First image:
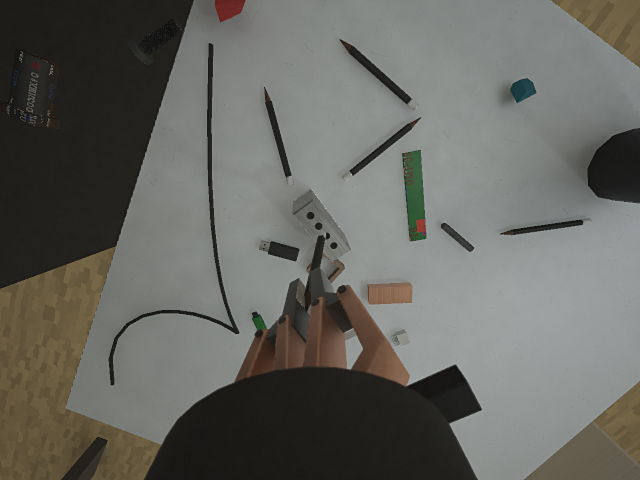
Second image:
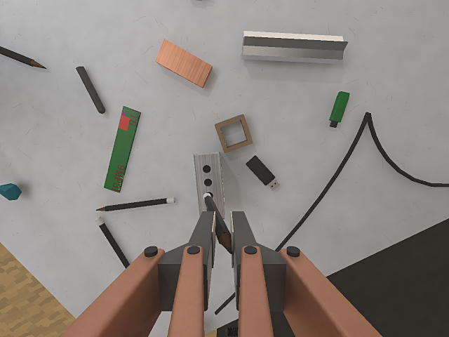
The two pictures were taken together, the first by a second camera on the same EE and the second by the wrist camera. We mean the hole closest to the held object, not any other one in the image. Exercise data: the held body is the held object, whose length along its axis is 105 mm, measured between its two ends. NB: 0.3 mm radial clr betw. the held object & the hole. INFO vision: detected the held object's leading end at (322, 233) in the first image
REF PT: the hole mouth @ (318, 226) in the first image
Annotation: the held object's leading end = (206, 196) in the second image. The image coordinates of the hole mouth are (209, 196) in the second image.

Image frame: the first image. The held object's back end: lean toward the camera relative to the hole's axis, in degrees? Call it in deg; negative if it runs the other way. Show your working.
Leading end at (322, 233)
50 mm back along its center line: (316, 261)
If it were straight, that would be at (327, 257)
The difference has a component of 1.7 px away from the camera
At about 1.11 px/mm, that's 1.7 / 1.11 = 1.5 mm
Its back end leans asin(1.5 / 50) = 2° that way, so its leading end points toward the camera
Answer: -2
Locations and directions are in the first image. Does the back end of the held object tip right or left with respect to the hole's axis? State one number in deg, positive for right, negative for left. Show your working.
Leading end at (322, 233)
50 mm back along its center line: (316, 261)
If it were straight, that would be at (327, 257)
The difference has a component of 12.0 px left
At about 1.27 px/mm, that's 12.0 / 1.27 = 9.4 mm
Its back end leans asin(9.4 / 50) = 11° that way, so its leading end points right
Answer: -11
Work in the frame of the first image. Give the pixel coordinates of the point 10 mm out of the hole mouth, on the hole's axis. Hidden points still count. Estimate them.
(319, 229)
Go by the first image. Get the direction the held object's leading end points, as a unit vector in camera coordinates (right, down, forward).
[0.10, -0.47, 0.88]
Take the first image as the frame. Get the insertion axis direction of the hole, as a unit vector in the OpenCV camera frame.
[-0.08, -0.41, 0.91]
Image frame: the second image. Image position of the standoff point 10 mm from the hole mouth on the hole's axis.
(208, 198)
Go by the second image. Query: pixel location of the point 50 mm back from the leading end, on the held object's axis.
(214, 213)
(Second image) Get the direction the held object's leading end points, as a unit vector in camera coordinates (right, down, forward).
[-0.19, -0.10, 0.98]
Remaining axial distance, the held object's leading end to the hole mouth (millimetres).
Unclear from this far: about 0 to 23 mm. A closer look would help.
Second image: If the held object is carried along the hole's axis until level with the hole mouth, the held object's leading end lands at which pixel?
(208, 193)
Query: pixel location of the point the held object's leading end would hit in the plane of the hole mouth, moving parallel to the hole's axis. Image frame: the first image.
(320, 227)
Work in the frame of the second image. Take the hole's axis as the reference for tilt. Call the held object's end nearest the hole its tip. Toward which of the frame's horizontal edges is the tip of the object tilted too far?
Toward the top edge
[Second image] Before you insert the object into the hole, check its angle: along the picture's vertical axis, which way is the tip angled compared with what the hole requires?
Up
